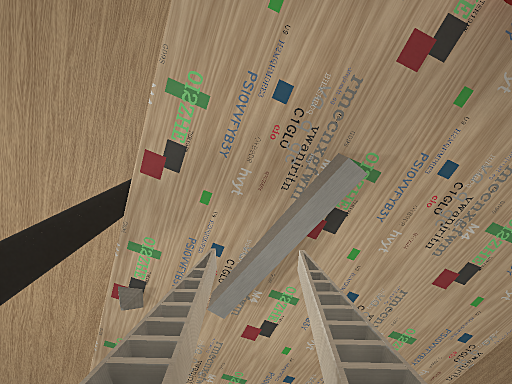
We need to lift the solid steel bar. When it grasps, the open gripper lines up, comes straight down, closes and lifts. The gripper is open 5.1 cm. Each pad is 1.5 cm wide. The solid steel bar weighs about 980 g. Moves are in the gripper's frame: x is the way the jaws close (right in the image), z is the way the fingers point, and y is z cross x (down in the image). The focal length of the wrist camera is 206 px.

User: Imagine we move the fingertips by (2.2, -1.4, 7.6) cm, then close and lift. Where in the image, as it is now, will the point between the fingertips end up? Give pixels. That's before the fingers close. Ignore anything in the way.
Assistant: (281, 195)

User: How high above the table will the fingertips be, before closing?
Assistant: 1.8 cm

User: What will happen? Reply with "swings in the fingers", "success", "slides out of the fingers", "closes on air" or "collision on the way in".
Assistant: collision on the way in

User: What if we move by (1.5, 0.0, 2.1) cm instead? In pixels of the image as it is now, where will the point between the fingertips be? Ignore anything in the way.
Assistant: (278, 240)

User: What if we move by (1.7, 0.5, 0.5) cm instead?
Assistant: (282, 261)

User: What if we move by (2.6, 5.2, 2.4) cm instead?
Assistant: (288, 294)

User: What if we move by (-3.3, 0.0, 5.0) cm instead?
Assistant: (219, 220)

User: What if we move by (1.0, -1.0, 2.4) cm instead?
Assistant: (271, 226)

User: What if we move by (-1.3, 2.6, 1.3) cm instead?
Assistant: (239, 277)
